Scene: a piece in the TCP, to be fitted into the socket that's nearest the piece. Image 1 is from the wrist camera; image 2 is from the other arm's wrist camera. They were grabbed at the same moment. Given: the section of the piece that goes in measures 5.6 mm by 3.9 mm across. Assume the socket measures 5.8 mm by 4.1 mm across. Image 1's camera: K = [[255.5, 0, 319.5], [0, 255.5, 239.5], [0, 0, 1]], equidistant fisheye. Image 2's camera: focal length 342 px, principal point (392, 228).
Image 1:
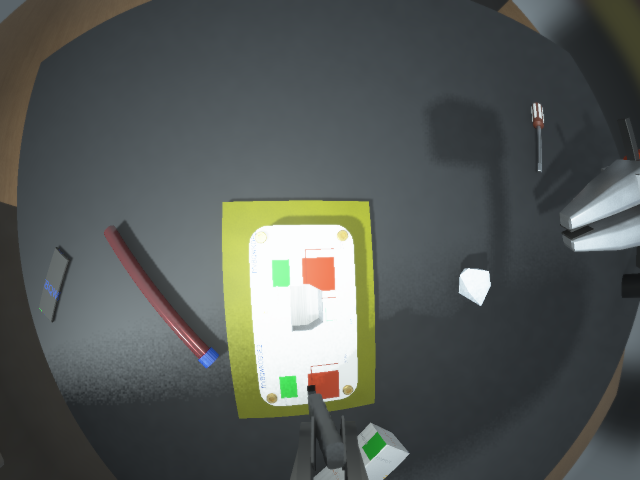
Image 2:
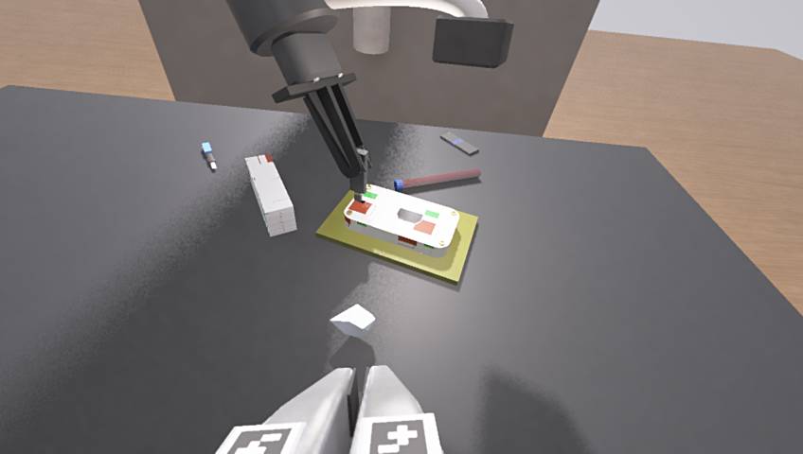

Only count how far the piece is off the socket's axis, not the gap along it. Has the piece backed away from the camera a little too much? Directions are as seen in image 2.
Yes
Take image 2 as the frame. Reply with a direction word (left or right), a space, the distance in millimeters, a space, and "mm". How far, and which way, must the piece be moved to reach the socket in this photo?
right 3 mm
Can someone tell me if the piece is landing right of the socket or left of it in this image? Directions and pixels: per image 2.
It's landing left of it.
